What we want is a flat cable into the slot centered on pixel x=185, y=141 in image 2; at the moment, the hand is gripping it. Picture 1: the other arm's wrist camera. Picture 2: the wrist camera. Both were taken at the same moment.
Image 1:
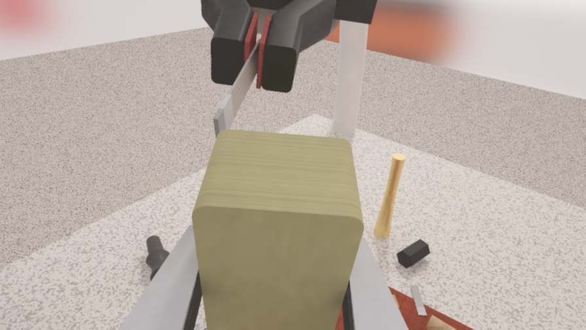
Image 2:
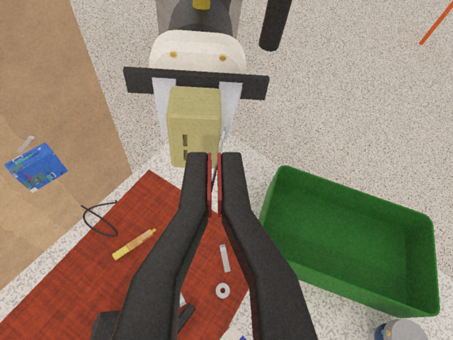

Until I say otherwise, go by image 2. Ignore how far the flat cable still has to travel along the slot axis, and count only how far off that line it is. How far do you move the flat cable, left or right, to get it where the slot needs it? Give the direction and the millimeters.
21.5 mm left
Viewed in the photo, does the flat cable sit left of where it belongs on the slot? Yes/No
No
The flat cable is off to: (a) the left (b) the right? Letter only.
b
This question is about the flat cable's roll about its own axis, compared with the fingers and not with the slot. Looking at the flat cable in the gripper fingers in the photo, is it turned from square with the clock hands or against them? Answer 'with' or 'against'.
with
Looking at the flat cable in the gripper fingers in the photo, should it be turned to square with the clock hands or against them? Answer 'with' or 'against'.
against
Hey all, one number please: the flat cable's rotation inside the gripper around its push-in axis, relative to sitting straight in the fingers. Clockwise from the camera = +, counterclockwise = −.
5°
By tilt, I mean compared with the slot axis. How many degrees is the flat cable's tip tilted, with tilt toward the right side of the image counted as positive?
10°
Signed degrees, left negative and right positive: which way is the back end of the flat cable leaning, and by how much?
-10°
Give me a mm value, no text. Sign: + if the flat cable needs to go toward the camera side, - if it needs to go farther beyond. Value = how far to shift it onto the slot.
-12.4
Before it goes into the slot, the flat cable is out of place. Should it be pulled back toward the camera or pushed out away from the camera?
Pushed out
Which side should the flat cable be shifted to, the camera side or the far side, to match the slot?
The far side, 12.4 mm.
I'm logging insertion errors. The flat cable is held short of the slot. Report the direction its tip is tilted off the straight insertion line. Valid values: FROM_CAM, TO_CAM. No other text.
FROM_CAM
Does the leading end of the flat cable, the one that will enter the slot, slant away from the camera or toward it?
away
